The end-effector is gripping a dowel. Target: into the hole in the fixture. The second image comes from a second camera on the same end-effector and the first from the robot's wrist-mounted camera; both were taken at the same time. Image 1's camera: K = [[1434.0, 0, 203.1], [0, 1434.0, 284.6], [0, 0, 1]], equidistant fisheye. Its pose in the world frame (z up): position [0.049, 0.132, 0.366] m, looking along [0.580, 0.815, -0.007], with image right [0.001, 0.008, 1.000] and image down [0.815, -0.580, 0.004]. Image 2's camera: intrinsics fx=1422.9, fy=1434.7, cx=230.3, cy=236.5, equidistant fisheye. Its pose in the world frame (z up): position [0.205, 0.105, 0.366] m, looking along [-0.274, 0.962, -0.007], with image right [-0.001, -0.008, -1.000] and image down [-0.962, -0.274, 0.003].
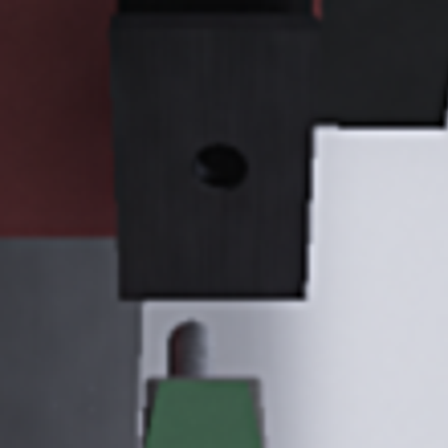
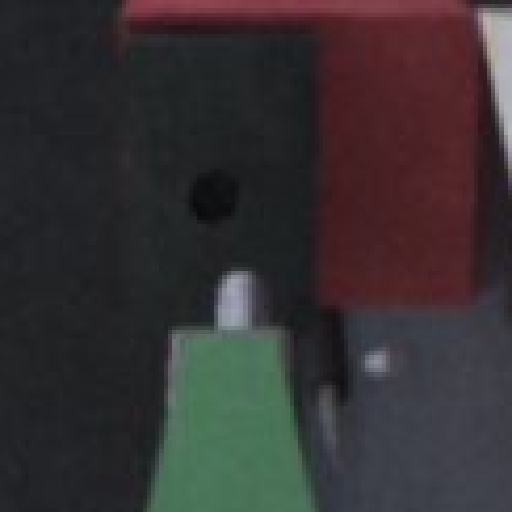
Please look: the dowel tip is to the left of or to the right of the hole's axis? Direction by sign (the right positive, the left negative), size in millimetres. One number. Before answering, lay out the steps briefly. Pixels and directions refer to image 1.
Leading end at (191, 341), hole at (219, 168)
Gap along the axis ≈ 41.2 mm
Pushed straight in, it lands at (195, 163)
Its miss has a component of 23.4 px to the left
Scale that way ≈ 7.05 px/mm
Offset = 23.4 / 7.05 = 3.3 mm
Final answer: -3.3
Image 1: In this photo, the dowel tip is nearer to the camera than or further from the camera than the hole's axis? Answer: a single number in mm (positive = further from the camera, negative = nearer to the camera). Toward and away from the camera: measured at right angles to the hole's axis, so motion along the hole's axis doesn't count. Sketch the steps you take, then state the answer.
Image 1: leading end at (191, 341), hole at (219, 168)
Image 2: leading end at (242, 293), hole at (215, 199)
Let g be the gap along the axis, d the offset away from image 1's camera, and s the offset to the right in image 1
s ≈ -3.3 mm
In image 1 it looks 20.3 mm out along the axis: 0.51 g + 0.86 d + 0.01 s = 20.3
In image 2 it looks 11.0 mm out along the axis: 0.25 g - 0.97 d = 11.0
Solving: g = 41.1 mm, d = -0.7 mm
Final answer: -0.7
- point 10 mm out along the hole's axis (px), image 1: (219, 206)
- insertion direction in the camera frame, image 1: [0.01, -0.58, 0.81]
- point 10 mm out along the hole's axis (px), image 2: (215, 217)
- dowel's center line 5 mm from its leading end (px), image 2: (243, 313)
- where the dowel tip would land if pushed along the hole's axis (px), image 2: (238, 204)
